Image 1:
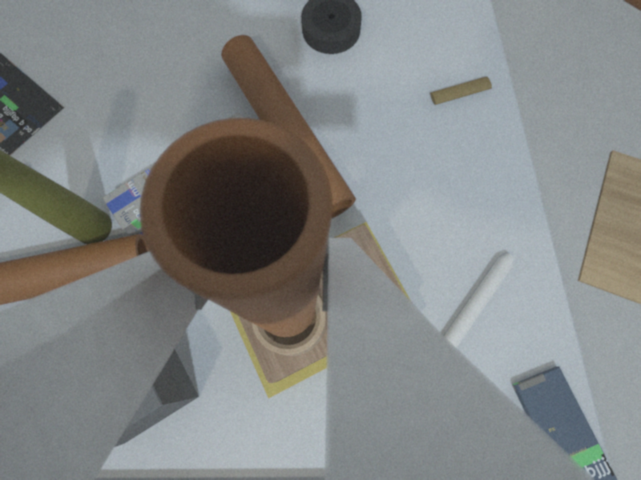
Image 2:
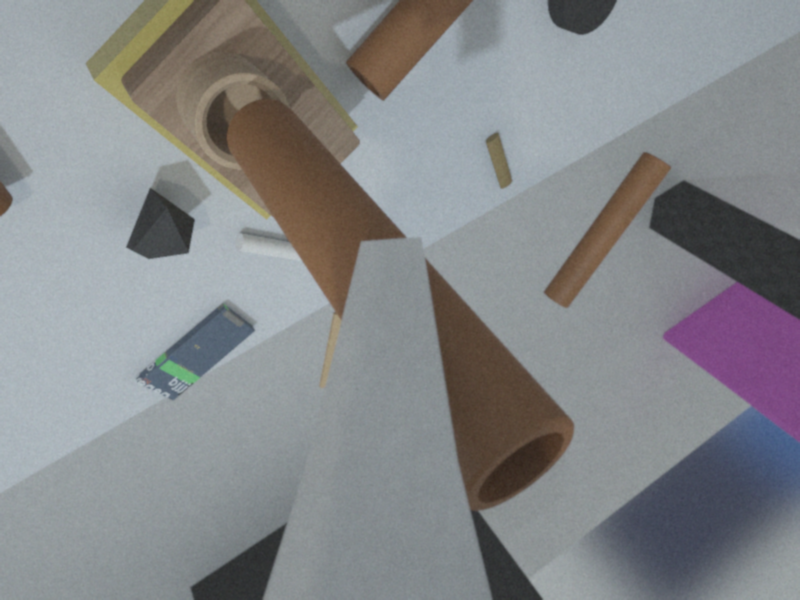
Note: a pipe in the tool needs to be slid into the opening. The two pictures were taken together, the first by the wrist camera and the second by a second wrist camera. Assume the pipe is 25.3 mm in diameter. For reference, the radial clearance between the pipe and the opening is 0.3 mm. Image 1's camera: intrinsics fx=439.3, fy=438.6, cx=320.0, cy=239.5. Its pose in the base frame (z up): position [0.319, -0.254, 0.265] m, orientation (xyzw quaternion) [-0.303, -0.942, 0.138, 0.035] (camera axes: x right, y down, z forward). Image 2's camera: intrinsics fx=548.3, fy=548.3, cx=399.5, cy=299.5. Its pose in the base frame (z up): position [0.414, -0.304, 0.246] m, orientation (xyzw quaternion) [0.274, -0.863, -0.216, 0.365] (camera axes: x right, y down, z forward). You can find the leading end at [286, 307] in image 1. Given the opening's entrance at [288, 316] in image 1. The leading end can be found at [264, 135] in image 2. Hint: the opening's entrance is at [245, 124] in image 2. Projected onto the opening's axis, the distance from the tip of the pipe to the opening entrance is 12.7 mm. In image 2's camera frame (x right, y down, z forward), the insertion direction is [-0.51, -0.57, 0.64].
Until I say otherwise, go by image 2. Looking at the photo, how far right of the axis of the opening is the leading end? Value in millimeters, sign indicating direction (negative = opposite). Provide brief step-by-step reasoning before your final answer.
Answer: Leading end at [264, 135], opening at [245, 124]
Gap along the axis ≈ 12.7 mm
Pushed straight in, it lands at [252, 122]
Its miss has a component of 6.6 px right
Scale that way ≈ 2.81 px/mm
Offset = 6.6 / 2.81 = 2.3 mm
Final answer: 2.3

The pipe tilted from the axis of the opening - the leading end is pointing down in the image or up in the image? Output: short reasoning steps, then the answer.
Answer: Leading end at [264, 135]
50 mm back along its center line: [324, 213]
If it were straight, that would be at [328, 204]
The difference has a component of 7.7 px down in the image
At about 3.07 px/mm, that's 7.7 / 3.07 = 2.5 mm
Its rear end leans asin(2.5 / 50) = 3° that way, so its leading end points up in the image
Final answer: Up

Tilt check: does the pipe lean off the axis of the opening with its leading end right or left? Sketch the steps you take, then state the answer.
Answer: Leading end at [264, 135]
50 mm back along its center line: [324, 213]
If it were straight, that would be at [328, 204]
The difference has a component of 4.6 px left
At about 3.39 px/mm, that's 4.6 / 3.39 = 1.4 mm
Its rear end leans asin(1.4 / 50) = 2° that way, so its leading end points right
Final answer: Right
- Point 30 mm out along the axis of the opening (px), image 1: [281, 307]
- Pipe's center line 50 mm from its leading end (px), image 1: [278, 292]
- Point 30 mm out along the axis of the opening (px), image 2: [277, 158]
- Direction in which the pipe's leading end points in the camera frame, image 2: [-0.49, -0.62, 0.62]
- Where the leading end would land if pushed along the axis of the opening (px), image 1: [288, 311]
